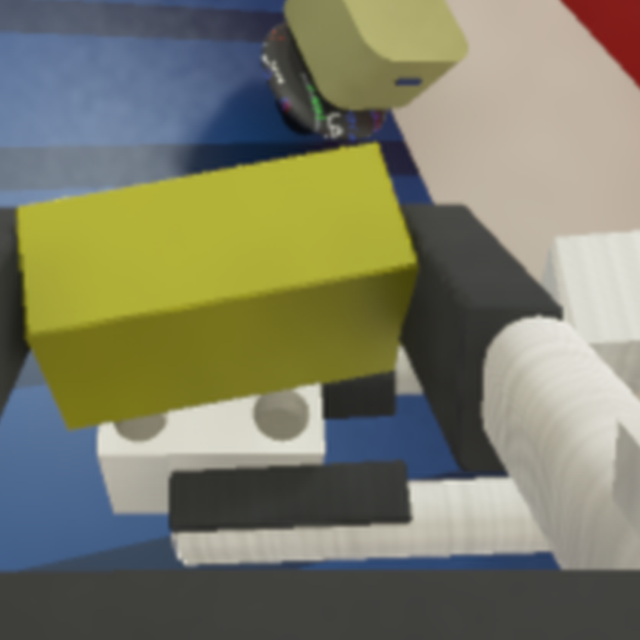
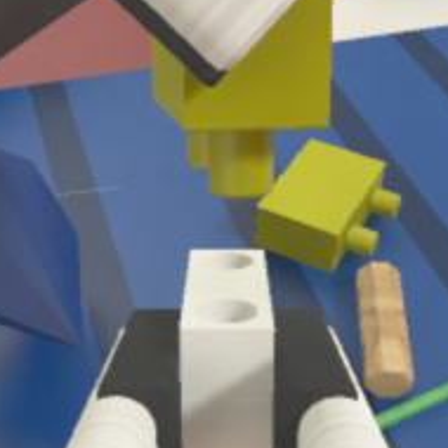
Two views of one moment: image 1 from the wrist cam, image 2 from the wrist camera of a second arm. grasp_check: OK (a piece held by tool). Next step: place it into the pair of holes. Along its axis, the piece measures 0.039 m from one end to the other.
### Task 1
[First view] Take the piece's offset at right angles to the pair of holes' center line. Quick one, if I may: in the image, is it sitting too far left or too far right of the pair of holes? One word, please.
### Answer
right

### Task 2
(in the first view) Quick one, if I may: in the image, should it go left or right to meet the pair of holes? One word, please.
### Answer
left

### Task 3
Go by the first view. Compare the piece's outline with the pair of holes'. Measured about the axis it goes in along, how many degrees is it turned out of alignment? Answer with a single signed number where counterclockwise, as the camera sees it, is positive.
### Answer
+9.8 degrees

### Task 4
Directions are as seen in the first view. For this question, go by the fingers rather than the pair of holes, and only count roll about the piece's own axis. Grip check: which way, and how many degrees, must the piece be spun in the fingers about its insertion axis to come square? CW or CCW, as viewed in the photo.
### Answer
CW 9.8°

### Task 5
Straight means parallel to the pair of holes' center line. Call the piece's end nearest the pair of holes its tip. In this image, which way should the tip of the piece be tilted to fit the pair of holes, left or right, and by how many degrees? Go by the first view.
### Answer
Left, 2.3 degrees

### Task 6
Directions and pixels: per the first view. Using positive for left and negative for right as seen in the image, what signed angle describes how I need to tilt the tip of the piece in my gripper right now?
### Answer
2.3°

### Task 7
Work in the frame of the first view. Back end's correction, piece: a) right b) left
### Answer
a
